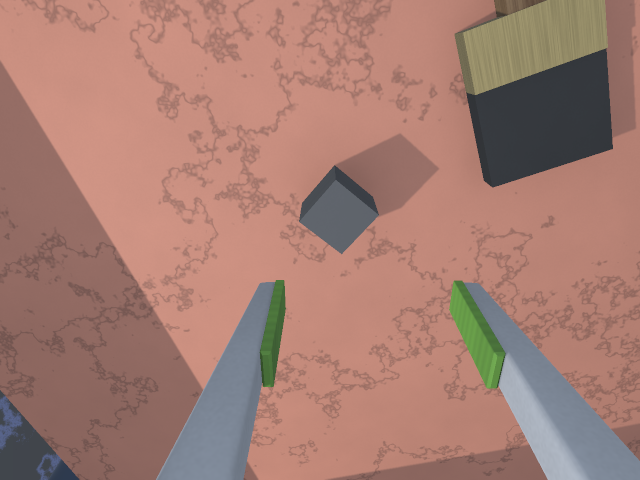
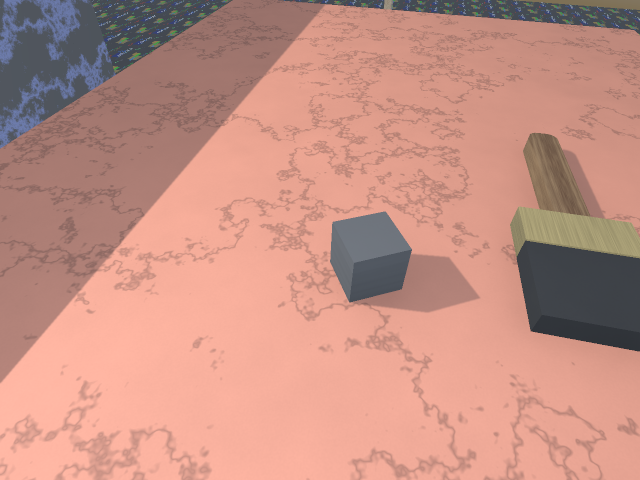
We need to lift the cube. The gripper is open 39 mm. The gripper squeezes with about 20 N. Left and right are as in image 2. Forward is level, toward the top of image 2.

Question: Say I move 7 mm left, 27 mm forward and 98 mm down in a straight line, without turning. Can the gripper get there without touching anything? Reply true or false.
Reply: true
